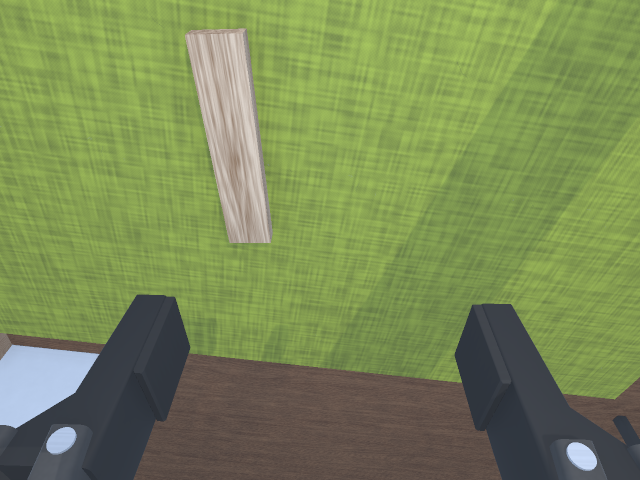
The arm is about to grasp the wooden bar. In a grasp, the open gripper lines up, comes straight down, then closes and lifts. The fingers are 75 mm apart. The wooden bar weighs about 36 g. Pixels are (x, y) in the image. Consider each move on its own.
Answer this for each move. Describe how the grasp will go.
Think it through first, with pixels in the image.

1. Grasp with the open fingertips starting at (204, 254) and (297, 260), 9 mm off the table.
Way in: clear.
Between the pads: nothing. They close 6 mm to the side of it.
Answer: The fingers miss it, and close on air.

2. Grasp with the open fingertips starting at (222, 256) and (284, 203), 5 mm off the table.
Way in: clear.
The fingers overlap it by 8 mm from their tips.
They meet a corner or a slope.
That's too steep for friction to hold.
Answer: It slips out as the fingers close.

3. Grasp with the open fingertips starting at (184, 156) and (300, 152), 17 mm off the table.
Way in: clear.
Between the pads: nothing. They close 4 mm short of it.
Answer: The fingers miss it, and close on air.
